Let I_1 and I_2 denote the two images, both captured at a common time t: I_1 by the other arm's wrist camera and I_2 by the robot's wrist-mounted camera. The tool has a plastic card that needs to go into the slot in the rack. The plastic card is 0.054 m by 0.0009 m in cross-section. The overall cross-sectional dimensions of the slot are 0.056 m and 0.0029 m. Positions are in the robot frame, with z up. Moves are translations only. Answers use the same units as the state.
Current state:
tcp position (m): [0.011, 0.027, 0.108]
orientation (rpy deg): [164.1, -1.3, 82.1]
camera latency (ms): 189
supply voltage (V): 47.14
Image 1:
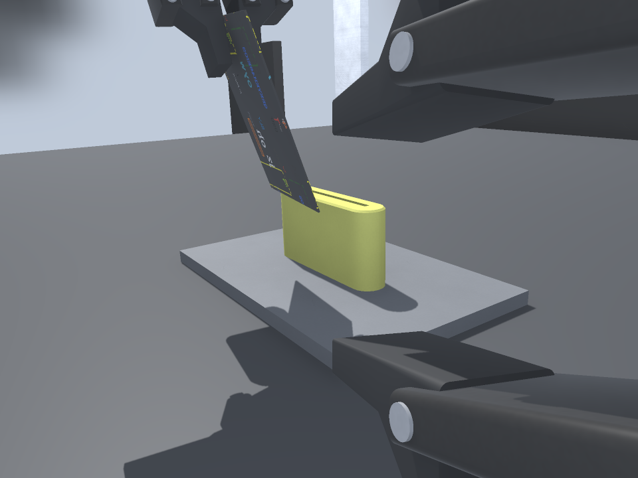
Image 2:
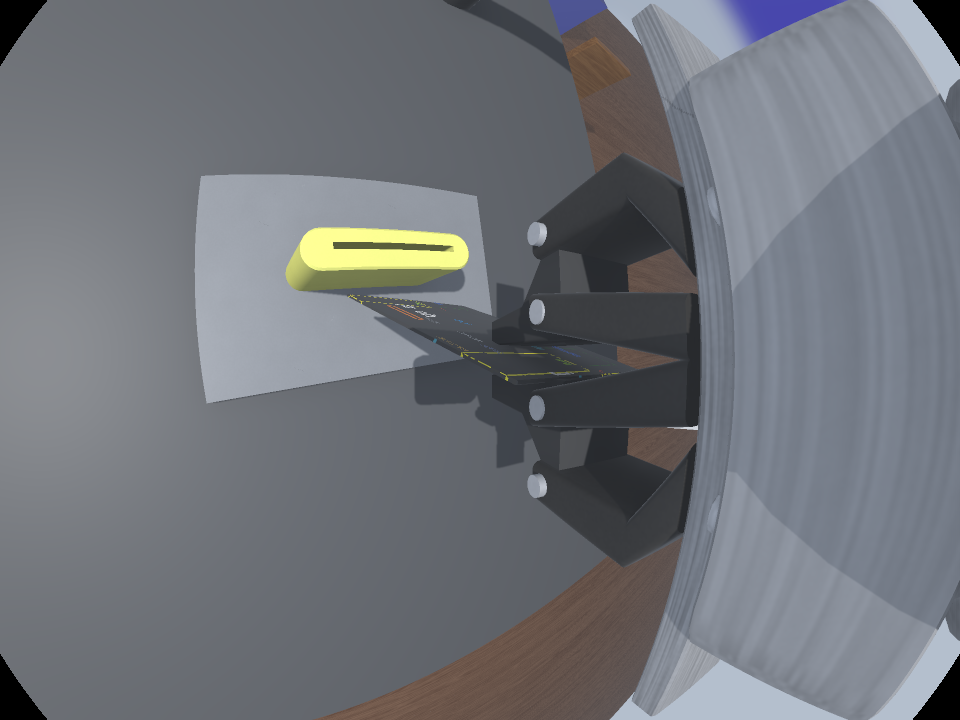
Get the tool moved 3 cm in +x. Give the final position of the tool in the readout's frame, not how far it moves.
[0.041, 0.027, 0.108]
